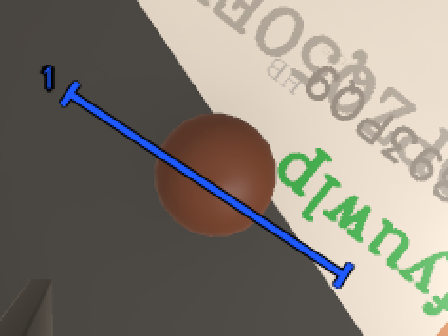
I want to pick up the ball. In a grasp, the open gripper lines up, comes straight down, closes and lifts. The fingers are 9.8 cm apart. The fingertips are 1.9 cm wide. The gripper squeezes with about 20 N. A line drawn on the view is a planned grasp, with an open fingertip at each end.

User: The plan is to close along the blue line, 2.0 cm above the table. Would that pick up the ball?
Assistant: Yes
